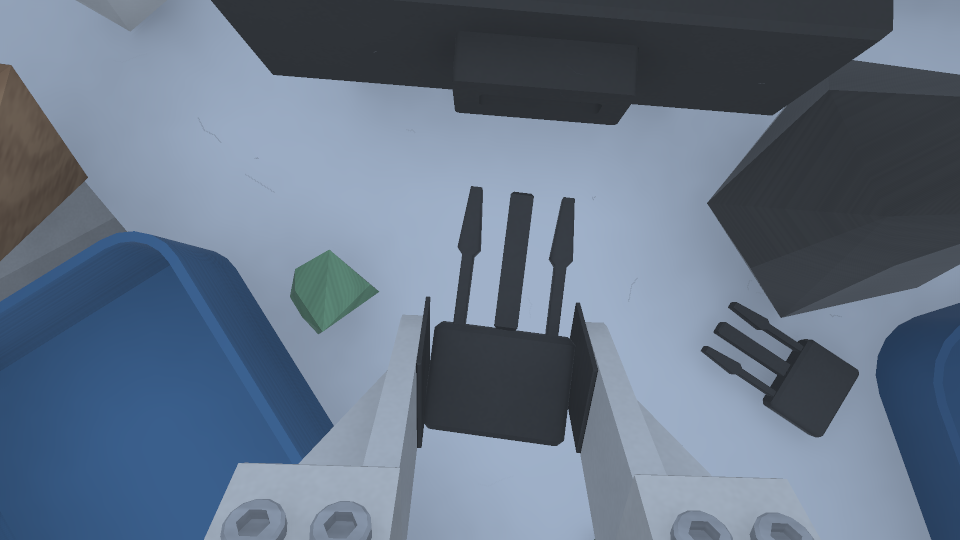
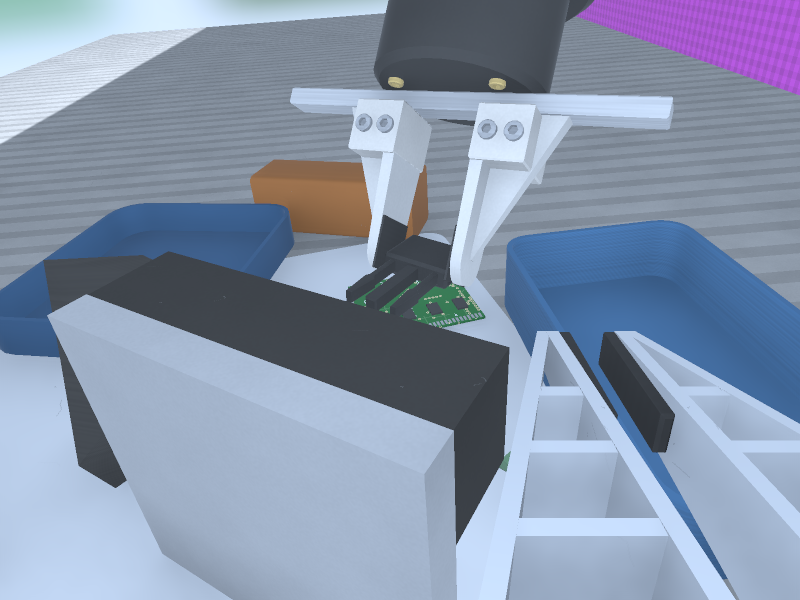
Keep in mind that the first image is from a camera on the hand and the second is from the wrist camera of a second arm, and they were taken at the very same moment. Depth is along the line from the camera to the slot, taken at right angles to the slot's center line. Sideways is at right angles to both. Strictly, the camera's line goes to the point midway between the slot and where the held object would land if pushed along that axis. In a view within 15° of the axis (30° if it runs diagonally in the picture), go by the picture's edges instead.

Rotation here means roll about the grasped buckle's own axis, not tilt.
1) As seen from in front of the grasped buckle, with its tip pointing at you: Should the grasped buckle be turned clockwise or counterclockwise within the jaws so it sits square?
counterclockwise
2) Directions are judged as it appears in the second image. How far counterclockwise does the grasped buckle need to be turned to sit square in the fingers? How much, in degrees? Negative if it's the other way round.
4.6
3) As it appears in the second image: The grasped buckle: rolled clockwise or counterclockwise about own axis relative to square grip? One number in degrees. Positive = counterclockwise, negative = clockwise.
-4.6
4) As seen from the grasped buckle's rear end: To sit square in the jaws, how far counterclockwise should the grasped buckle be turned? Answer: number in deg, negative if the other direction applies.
-4.6
